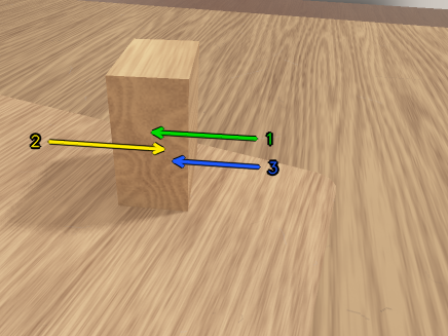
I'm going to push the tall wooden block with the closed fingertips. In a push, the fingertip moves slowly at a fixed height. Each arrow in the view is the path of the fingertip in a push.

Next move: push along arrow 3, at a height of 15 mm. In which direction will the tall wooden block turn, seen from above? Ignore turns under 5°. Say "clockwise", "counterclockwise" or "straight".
clockwise
